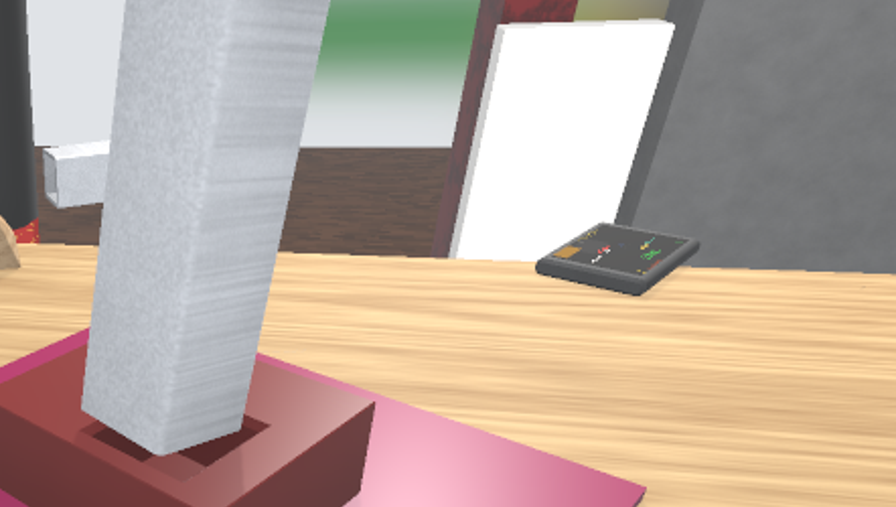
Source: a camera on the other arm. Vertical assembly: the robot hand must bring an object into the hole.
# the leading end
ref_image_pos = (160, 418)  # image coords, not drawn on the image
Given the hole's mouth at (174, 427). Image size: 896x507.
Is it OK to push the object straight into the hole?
No. Swing the object's tail end 7 deg to the left and 6 deg nearer to the camera, pivoting on its leading end. Roll it 5 deg anticlockwise, as seen from its tail end. Shift the object 3.7 mm to the right. Then push it straight in.
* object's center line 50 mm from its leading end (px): (191, 220)
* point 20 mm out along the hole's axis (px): (176, 357)
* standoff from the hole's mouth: 2.7 mm
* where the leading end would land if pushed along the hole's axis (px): (160, 427)
